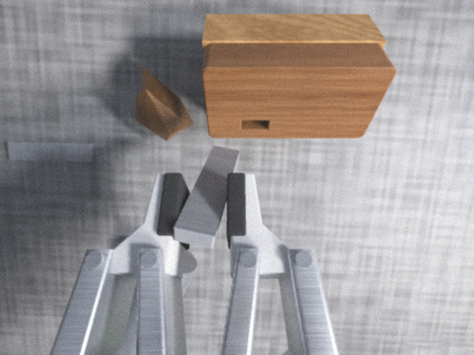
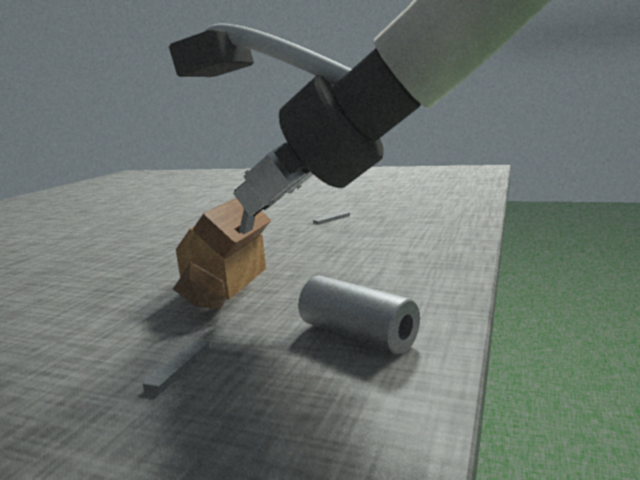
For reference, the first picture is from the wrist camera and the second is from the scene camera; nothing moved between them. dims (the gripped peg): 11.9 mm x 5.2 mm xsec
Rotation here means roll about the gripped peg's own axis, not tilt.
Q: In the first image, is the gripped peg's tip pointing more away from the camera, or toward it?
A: Away

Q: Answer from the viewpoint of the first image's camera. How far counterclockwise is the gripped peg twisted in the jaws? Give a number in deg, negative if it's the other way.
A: -9

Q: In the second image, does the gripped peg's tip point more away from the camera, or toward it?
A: Away

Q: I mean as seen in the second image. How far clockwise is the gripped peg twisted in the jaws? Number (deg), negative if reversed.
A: +9
